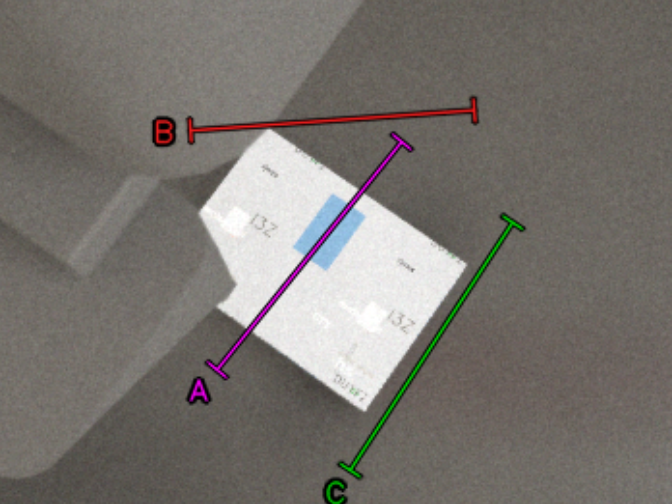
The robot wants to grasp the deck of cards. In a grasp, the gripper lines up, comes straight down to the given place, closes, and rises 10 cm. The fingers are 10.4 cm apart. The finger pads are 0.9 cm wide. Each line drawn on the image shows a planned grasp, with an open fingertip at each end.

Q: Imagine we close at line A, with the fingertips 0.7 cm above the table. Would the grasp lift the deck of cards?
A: Yes.
